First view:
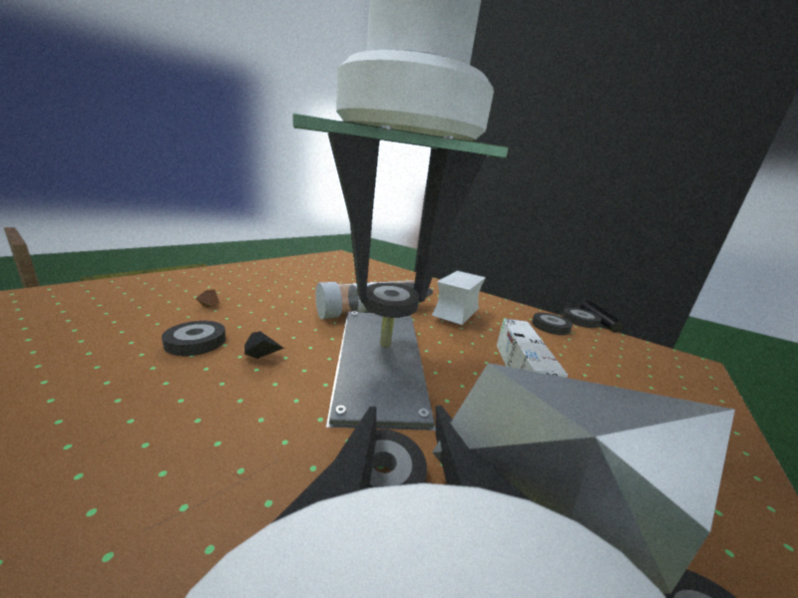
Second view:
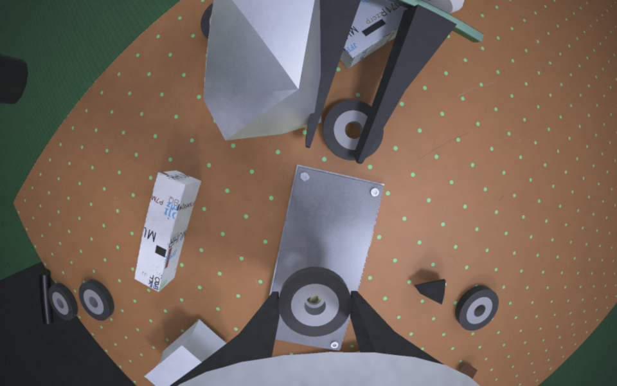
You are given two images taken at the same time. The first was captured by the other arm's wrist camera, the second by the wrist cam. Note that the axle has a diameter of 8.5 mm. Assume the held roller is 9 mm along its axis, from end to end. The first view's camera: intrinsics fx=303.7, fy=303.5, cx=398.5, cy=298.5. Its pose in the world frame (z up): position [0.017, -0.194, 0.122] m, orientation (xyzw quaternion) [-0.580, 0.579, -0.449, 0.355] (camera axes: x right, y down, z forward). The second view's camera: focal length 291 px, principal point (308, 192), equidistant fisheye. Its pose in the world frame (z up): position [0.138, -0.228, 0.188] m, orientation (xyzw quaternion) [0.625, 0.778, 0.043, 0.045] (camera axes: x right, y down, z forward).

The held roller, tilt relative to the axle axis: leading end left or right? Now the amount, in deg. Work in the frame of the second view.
0.4° left

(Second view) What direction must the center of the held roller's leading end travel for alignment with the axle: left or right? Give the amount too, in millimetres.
0 mm

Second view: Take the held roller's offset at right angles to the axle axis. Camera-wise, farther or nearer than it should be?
Nearer
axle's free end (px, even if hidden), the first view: (389, 307)
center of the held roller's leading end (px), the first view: (390, 305)
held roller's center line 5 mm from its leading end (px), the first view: (391, 298)
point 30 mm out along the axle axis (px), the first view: (394, 267)
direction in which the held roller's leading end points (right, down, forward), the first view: [-0.11, 0.90, 0.42]
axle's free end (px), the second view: (314, 299)
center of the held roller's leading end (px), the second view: (314, 298)
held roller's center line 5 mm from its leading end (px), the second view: (314, 302)
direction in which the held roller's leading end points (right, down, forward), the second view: [-0.01, -0.05, 1.00]
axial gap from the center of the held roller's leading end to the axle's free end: 3 mm
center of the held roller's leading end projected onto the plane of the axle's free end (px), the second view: (314, 296)
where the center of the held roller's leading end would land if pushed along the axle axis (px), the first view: (390, 309)
